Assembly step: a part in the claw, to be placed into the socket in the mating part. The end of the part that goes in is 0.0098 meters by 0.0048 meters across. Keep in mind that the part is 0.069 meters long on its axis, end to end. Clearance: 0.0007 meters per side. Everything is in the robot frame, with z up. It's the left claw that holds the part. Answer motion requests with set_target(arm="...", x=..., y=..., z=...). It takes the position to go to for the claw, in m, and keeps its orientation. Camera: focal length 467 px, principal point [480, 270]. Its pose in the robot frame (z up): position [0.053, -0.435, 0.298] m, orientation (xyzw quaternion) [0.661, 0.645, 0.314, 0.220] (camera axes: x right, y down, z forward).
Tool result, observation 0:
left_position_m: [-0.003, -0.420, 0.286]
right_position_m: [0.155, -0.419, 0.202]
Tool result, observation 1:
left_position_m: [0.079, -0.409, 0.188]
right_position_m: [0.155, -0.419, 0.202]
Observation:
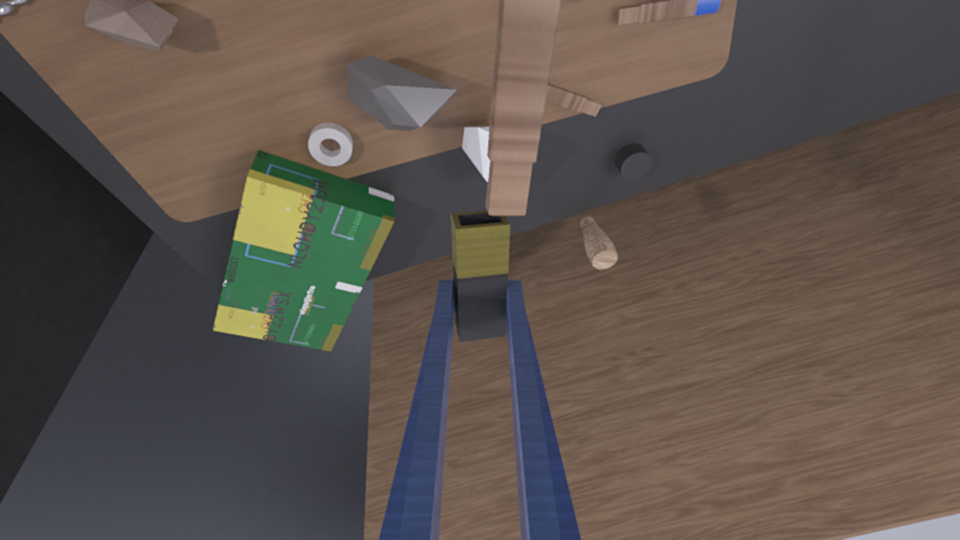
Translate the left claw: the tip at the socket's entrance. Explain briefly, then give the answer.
Now at [0.079, -0.409, 0.188]
Move by [0.002, -0.007, 0.000]
x: 0.079 + 0.002 = 0.081
y: -0.409 - 0.007 = -0.416
z: 0.188 + 0.000 = 0.188
So: set_target(arm="left", x=0.081, y=-0.416, z=0.188)

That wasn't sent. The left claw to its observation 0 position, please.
set_target(arm="left", x=-0.003, y=-0.420, z=0.286)
